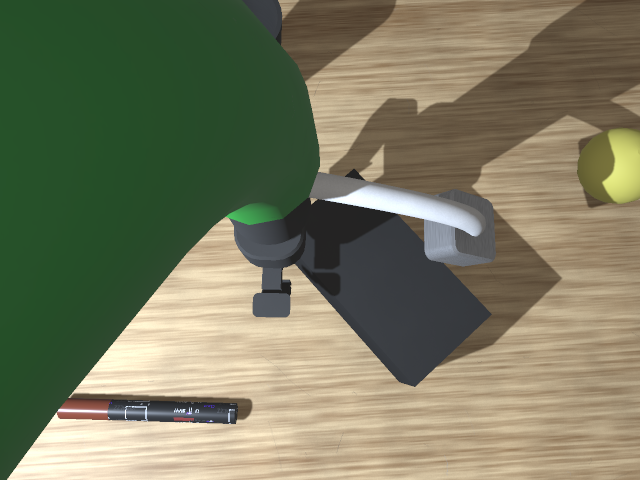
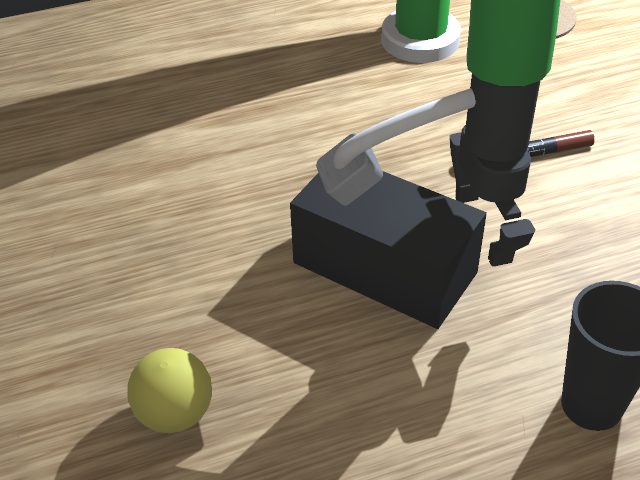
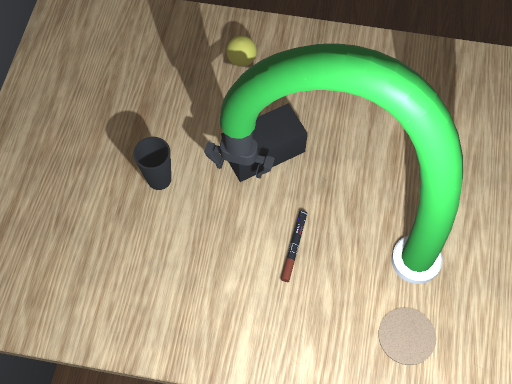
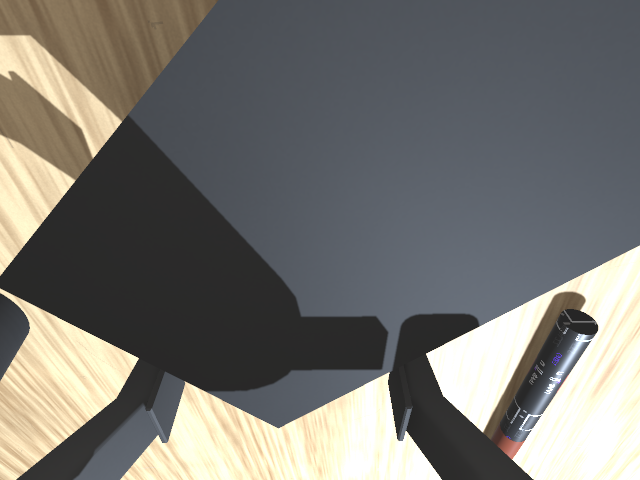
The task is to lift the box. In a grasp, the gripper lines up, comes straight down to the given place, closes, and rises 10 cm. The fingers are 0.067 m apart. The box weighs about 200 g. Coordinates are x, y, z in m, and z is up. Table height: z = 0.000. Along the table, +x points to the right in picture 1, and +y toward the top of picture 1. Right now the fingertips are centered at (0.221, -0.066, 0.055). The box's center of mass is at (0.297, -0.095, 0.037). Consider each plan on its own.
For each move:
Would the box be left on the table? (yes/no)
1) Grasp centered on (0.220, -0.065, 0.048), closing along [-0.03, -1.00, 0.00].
yes
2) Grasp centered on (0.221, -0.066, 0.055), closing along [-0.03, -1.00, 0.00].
yes
